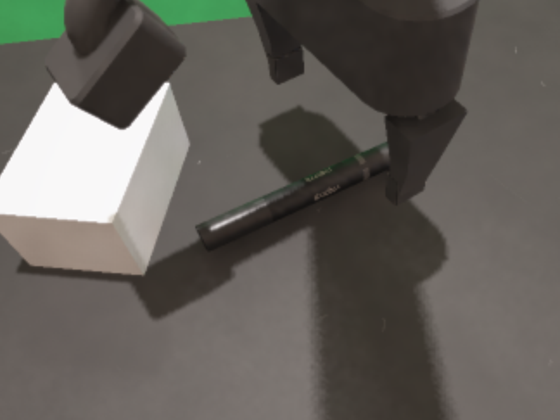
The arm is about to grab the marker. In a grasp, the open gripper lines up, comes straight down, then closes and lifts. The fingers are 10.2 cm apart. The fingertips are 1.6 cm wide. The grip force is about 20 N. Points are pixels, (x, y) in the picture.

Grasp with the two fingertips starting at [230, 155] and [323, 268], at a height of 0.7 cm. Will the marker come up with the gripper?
Yes
